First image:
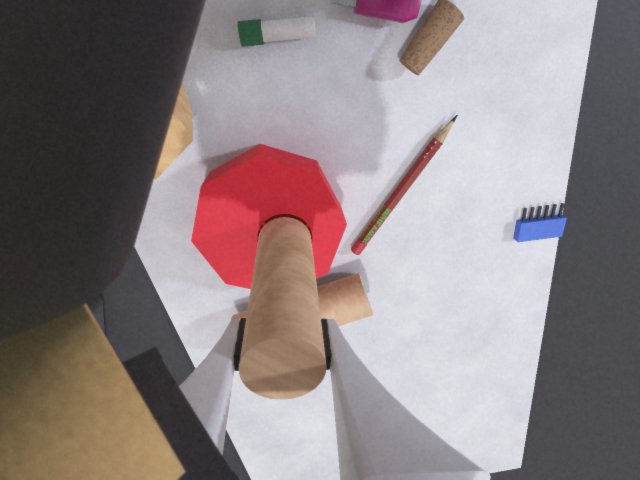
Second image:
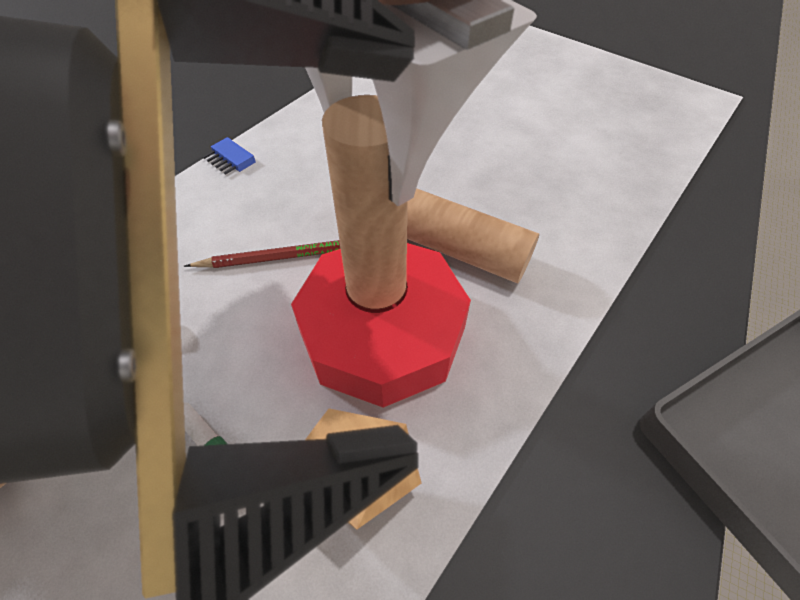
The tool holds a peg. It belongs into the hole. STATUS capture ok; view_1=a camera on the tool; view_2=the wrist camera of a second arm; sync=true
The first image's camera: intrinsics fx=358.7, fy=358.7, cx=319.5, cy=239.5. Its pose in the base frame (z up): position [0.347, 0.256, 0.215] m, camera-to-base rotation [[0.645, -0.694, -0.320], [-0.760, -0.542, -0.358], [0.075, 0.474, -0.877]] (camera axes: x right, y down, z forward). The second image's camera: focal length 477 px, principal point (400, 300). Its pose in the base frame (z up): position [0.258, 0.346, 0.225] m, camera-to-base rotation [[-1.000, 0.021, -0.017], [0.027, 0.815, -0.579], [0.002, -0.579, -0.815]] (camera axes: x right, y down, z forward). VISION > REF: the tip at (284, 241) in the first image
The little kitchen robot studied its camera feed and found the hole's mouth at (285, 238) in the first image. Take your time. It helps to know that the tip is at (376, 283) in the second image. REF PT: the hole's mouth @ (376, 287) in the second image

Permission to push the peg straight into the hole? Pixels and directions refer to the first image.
Yes. It's lined up and straight, so push it straight in.

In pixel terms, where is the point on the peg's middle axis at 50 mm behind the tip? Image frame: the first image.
(284, 292)

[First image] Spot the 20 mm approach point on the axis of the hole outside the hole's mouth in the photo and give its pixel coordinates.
(284, 256)

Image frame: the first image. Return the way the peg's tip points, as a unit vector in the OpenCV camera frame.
[-0.08, -0.48, 0.88]

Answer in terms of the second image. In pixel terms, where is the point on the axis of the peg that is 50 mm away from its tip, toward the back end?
(371, 213)

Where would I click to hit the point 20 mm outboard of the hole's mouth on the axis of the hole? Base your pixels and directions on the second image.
(374, 262)

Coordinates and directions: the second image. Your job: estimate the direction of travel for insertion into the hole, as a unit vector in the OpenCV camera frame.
[0.00, 0.58, 0.82]

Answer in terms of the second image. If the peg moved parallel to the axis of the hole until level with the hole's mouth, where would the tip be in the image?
(376, 287)

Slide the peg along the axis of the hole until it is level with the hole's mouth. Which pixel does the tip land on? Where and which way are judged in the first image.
(285, 238)

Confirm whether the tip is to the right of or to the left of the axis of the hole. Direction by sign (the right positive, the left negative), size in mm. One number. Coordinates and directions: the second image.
0.0

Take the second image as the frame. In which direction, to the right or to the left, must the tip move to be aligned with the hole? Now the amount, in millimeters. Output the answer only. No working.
0.0 mm
